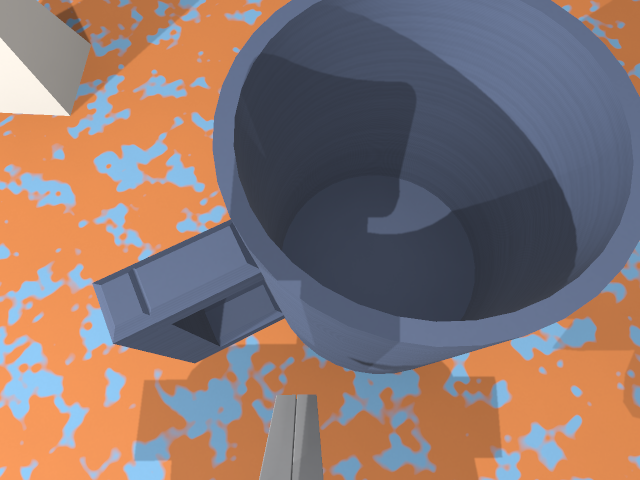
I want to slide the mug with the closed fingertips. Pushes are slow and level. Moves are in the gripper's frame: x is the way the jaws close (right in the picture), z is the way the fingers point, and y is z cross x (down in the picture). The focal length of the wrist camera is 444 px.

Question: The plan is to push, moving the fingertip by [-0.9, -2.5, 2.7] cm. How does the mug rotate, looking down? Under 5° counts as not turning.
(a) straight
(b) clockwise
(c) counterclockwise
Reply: b

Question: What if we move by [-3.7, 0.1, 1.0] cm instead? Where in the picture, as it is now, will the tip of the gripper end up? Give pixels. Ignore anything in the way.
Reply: [146, 389]

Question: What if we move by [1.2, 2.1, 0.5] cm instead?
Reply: [347, 460]

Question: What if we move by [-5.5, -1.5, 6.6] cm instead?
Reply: [141, 227]

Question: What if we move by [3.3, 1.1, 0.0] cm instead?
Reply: [441, 450]

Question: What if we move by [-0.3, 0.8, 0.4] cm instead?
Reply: [287, 427]

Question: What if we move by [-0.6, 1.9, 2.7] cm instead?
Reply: [284, 388]

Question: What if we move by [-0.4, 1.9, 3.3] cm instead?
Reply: [292, 373]
